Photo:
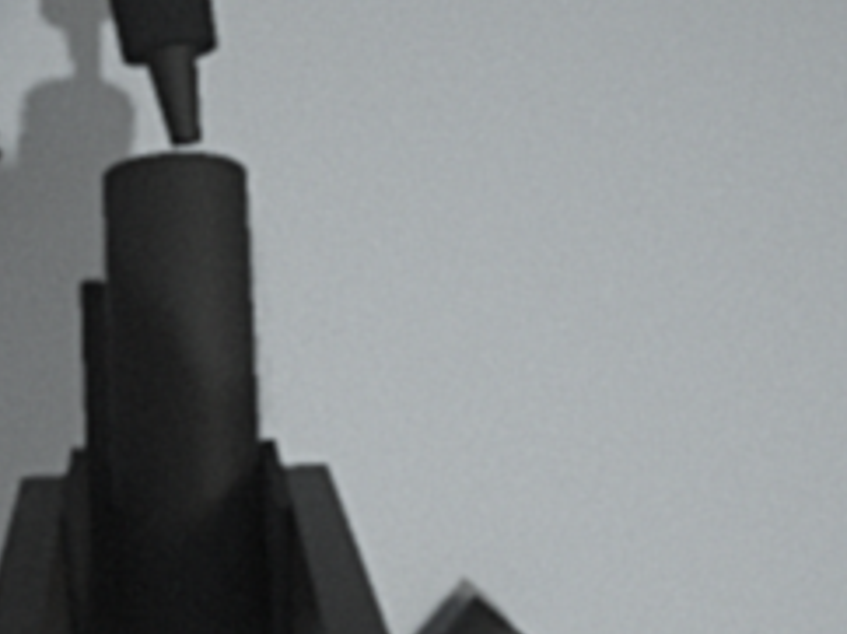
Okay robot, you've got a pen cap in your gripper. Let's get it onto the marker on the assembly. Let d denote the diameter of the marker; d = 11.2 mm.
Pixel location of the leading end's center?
(174, 172)

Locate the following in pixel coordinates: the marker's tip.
(186, 143)

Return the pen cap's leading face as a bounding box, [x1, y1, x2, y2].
[101, 149, 247, 193]

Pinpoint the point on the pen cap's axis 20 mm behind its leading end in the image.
(182, 367)

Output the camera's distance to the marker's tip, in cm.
12.1 cm

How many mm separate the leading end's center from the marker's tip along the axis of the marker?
3 mm

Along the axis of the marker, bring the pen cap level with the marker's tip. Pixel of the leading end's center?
(170, 146)

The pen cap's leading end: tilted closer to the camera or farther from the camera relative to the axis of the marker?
Farther

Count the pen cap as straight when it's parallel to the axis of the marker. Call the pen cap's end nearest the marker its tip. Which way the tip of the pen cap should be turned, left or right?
It should be turned to the left.

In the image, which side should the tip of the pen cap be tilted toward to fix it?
Left
